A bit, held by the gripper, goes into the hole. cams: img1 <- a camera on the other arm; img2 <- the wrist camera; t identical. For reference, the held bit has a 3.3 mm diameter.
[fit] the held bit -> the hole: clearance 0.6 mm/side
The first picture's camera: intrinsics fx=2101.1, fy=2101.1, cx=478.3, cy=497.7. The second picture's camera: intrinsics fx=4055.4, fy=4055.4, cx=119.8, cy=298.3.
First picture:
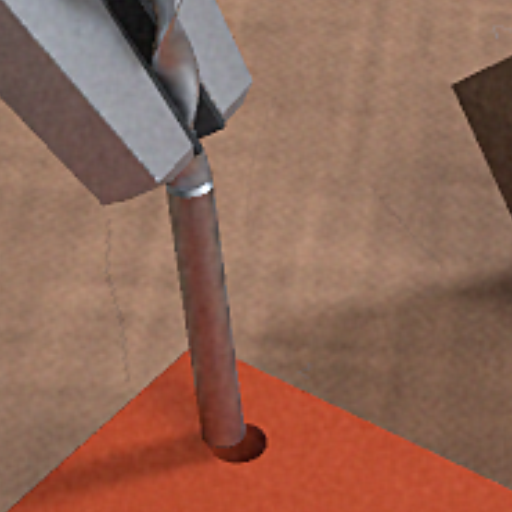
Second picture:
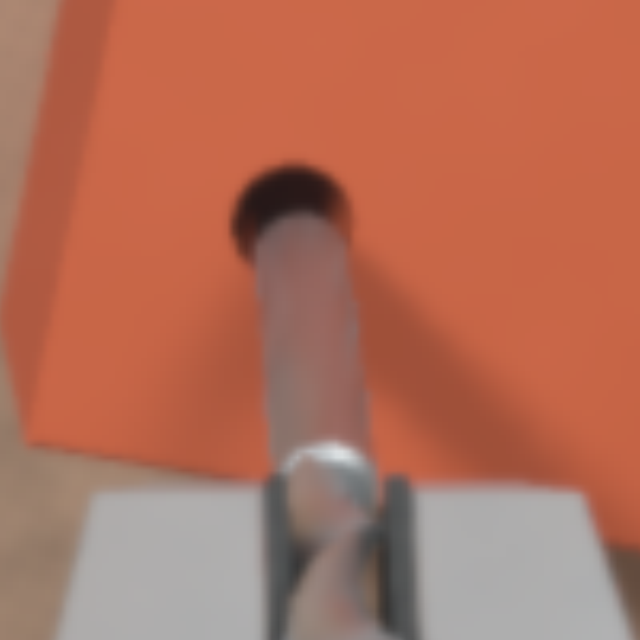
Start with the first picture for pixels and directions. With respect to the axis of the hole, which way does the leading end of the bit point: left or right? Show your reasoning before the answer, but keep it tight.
Leading end at (223, 437)
30 mm back along its center line: (175, 79)
If it were straight, that would be at (202, 108)
The difference has a component of 26.6 px left
At about 15.33 px/mm, that's 26.6 / 15.33 = 1.7 mm
Its tail end leans asin(1.7 / 30) = 3° that way, so its leading end points right
=> Right
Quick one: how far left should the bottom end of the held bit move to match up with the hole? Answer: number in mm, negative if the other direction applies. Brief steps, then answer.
Leading end at (223, 437), hole at (238, 442)
Gap along the axis ≈ 0.3 mm
Pushed straight in, it lands at (224, 440)
Its miss has a component of 13.9 px left
Scale that way ≈ 13.34 px/mm
Offset = 13.9 / 13.34 = 1.0 mm
=> -1.0
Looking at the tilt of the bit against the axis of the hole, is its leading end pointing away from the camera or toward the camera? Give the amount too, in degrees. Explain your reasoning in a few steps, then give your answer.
If it were straight, the bit would be seen about 46° from end-on
It's seen about 53° from end-on
Its tail end leans 53 - 46 = 7° away from the camera, so its leading end points toward the camera
=> Toward, 7°
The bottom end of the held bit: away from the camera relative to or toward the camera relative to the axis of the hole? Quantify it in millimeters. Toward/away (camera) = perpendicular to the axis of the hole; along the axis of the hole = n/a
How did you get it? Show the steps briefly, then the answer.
The first picture: leading end at (223, 437), hole at (238, 442)
The second picture: leading end at (300, 255), hole at (292, 224)
Let g be the gap along the axis, d the offset away from the first picture's camera, and s the offset to the right in the first picture
s ≈ -1.0 mm
In the first picture it looks 0.4 mm out along the axis: 0.71 g + 0.7 d = 0.4
In the second picture it looks -0.3 mm across the axis (right is positive): -1.0 d + 0.02 s = -0.3
Solving: g = 0.3 mm, d = 0.3 mm
=> Away, 0.3 mm
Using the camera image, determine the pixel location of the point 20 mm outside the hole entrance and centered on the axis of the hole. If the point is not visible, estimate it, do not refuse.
(226, 234)
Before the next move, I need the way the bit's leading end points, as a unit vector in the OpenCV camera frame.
[0.03, 0.78, 0.63]
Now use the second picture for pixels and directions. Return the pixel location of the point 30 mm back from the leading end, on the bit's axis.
(339, 605)
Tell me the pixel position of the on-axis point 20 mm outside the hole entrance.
(372, 366)
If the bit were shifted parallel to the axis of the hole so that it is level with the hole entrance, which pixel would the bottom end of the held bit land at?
(299, 252)
